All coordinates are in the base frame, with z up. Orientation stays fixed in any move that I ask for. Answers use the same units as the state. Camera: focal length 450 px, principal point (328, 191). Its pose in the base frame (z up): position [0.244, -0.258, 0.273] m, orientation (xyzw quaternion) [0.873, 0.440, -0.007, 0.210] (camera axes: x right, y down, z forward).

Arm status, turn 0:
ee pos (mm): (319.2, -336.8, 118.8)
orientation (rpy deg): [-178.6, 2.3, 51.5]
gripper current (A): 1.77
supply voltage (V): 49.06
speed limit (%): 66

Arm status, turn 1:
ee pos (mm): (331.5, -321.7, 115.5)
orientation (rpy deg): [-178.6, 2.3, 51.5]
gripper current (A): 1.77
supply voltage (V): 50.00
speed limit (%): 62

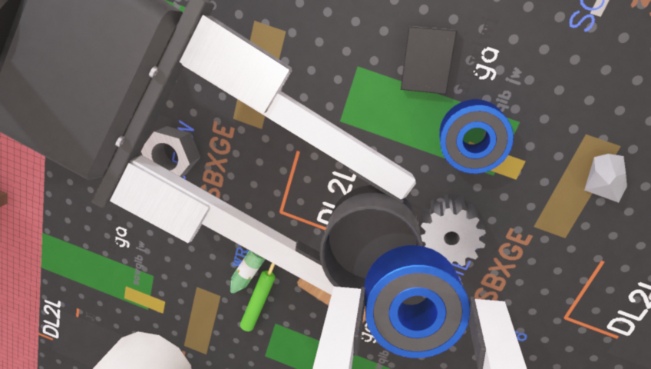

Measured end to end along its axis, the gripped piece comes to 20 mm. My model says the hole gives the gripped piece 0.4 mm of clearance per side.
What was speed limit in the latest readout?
62%

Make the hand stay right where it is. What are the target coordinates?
(331.5, -321.7, 115.5)

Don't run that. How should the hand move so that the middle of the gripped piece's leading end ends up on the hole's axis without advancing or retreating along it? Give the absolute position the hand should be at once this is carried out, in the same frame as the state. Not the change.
(309.8, -327.4, 115.6)
